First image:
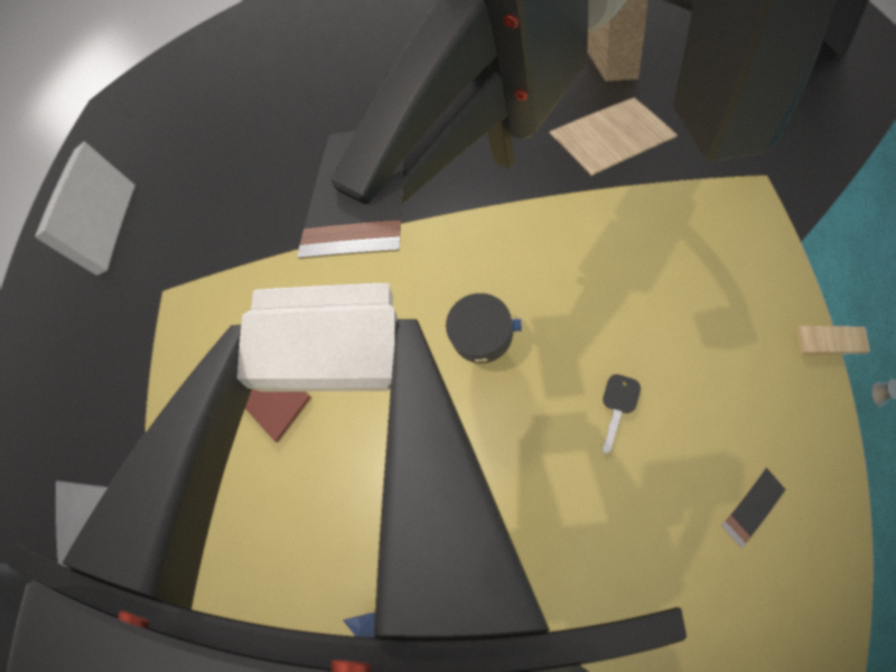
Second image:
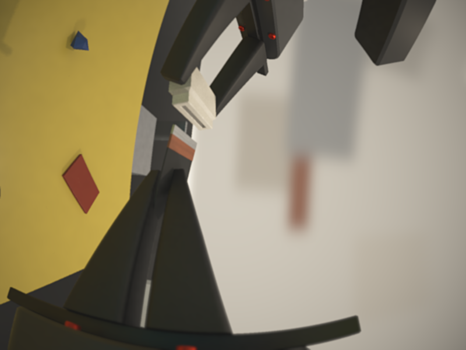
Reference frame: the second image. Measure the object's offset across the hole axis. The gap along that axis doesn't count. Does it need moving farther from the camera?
Yes.
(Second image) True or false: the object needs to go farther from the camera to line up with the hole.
True
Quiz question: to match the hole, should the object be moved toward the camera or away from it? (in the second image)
Away from it
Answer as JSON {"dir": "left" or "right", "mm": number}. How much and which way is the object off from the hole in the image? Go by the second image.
{"dir": "left", "mm": 3.9}
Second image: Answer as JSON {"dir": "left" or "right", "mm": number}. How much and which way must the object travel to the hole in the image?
{"dir": "right", "mm": 3.9}
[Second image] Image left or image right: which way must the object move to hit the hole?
Image right
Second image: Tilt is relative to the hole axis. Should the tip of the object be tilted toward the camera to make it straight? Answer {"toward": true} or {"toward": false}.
{"toward": false}
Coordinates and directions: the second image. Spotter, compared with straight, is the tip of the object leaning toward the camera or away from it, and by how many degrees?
Toward the camera, 6.5°
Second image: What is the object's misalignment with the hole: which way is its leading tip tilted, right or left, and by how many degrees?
Right, 13.6 degrees
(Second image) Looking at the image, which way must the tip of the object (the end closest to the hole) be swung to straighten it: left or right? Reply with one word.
left
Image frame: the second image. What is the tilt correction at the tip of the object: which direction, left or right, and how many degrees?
Left, 13.6°
